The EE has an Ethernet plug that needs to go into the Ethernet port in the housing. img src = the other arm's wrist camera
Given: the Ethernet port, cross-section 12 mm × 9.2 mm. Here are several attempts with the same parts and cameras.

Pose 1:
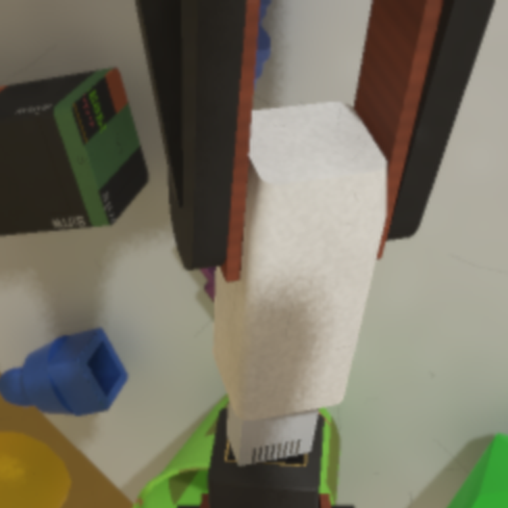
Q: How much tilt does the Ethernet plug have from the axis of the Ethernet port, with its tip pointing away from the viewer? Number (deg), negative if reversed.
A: +5
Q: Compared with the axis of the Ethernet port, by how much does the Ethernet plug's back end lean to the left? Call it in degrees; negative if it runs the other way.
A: -4
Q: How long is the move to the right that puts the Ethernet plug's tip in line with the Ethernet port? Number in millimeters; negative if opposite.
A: -0.1
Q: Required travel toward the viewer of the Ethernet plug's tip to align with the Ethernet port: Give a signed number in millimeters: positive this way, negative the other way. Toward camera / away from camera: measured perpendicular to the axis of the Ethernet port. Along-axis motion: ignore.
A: -0.1
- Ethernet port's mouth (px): (267, 446)
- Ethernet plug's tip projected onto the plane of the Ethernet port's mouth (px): (268, 446)
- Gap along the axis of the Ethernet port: 0.7 mm

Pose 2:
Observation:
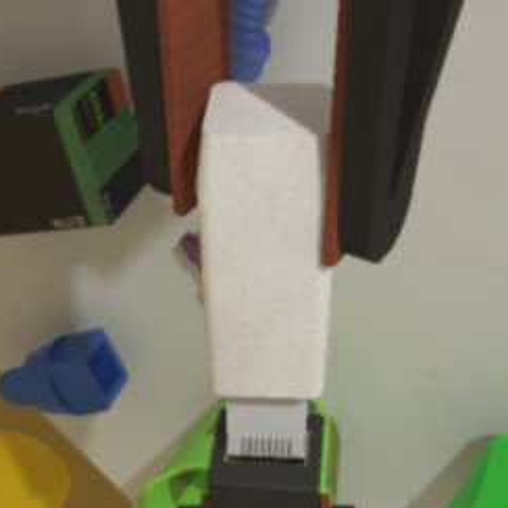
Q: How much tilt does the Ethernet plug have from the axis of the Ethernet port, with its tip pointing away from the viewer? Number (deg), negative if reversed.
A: -2
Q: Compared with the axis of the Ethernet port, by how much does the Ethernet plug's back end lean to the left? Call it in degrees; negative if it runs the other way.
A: 0
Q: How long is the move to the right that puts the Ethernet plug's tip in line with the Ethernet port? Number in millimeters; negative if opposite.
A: 0.0
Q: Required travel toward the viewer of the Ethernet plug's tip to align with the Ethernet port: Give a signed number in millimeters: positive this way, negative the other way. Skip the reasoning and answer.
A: 0.0
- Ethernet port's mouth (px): (267, 446)
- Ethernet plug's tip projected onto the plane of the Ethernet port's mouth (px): (267, 446)
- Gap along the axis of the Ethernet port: 0.9 mm

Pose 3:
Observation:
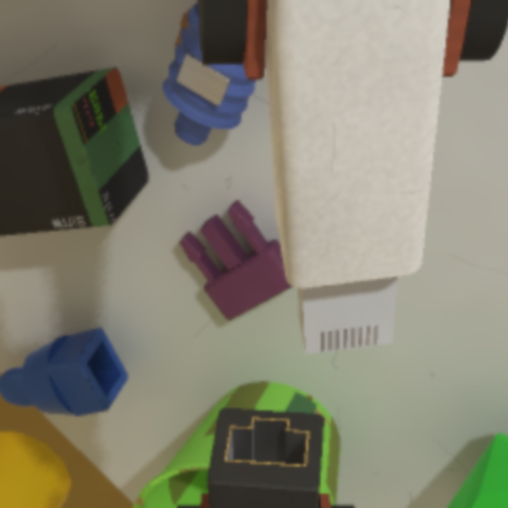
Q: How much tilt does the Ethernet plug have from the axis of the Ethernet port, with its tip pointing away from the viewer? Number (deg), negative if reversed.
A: +7
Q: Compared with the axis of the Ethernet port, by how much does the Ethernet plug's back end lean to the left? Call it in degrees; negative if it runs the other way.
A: +4
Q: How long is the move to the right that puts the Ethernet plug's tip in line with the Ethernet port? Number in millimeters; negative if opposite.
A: -10.3
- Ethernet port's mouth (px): (267, 446)
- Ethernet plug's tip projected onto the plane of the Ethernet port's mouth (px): (333, 447)
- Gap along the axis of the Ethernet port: 22.4 mm

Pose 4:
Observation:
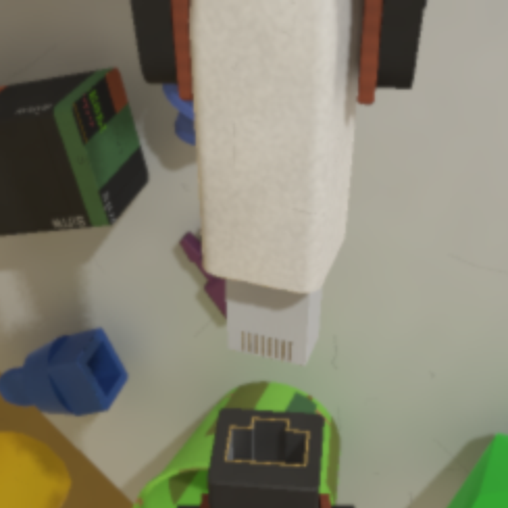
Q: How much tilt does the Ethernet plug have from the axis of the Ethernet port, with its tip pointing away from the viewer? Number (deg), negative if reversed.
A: 0
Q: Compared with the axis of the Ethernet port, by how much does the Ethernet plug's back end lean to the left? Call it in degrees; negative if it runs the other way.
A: 0
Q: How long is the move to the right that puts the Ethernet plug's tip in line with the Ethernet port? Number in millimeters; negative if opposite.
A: -0.7
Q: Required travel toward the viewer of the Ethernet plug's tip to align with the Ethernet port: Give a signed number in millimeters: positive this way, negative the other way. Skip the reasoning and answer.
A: +5.2
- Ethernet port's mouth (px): (267, 446)
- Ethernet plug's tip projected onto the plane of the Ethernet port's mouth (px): (272, 422)
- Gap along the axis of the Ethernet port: 15.9 mm

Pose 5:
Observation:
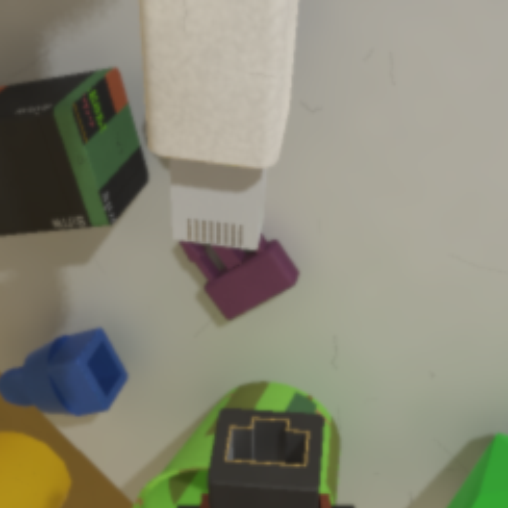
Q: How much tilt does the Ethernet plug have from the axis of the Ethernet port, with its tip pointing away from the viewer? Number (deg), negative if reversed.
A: +6
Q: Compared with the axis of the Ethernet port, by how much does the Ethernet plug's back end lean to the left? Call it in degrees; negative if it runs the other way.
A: -3
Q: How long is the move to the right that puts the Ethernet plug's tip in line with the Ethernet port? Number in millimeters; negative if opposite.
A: +6.6
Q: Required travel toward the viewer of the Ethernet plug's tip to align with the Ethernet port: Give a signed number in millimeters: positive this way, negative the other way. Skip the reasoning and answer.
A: +12.9
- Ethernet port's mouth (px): (267, 446)
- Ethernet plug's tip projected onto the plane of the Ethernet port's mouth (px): (225, 389)
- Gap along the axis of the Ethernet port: 29.6 mm

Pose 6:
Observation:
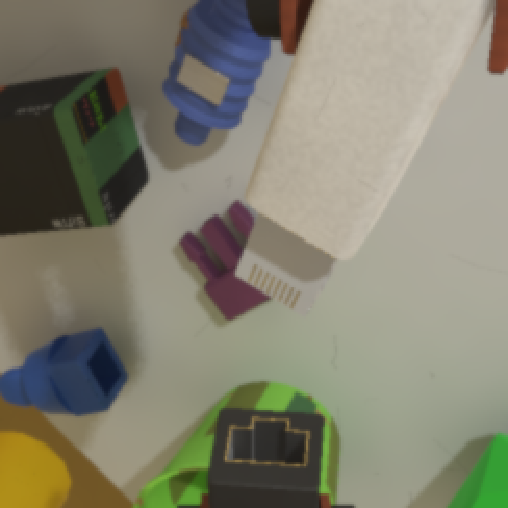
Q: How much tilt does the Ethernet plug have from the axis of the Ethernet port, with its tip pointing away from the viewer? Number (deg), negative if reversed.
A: +10
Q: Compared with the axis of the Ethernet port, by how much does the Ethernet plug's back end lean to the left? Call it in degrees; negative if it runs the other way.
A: -17
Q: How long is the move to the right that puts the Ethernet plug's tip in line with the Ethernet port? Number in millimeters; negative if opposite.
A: -1.3
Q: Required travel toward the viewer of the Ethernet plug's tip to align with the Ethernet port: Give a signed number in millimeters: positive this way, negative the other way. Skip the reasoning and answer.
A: +11.2
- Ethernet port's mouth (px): (267, 446)
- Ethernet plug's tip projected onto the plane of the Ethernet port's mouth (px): (276, 396)
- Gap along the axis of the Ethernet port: 22.0 mm

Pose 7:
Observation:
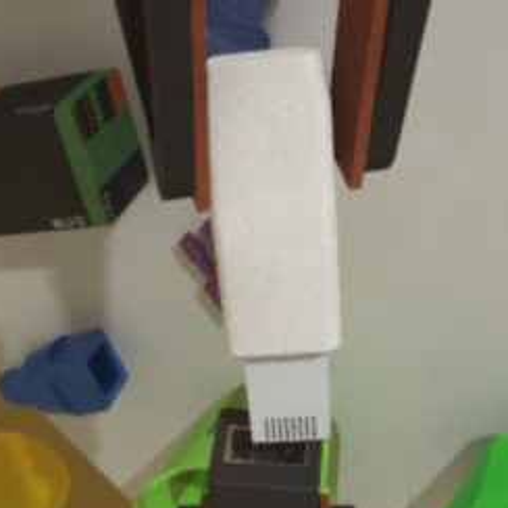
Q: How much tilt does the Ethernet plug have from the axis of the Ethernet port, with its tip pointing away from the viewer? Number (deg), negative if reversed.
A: -19
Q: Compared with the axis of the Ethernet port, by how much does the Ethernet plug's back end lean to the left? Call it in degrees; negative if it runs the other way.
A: +6
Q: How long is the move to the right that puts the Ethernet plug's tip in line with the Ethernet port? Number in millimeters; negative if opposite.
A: -3.8
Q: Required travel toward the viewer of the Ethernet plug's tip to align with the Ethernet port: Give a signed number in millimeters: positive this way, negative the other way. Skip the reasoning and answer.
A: 0.0
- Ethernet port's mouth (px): (267, 446)
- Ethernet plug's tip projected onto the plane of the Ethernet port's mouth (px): (291, 446)
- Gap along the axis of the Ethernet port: 3.3 mm

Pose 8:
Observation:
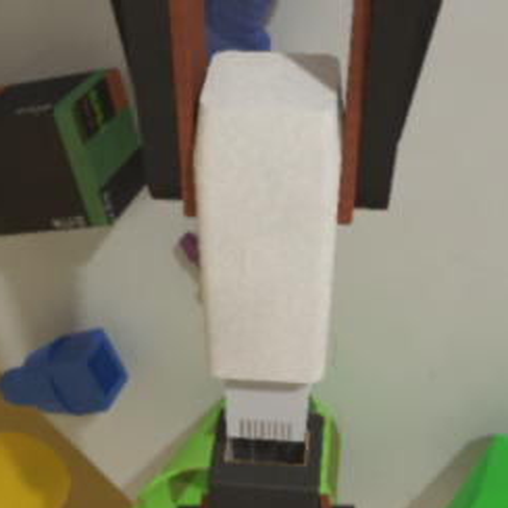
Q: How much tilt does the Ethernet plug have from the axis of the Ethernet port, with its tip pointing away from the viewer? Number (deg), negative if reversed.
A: 0
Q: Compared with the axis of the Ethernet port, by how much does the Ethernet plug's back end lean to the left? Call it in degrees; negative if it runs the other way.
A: 0
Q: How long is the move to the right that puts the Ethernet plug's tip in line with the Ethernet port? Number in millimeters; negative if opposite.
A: 0.0
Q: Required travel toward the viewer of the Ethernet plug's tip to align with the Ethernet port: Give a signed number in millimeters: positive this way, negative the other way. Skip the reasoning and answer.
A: 0.0
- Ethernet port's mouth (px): (267, 446)
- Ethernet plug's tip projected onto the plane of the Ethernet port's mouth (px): (267, 446)
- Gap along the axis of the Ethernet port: 4.7 mm
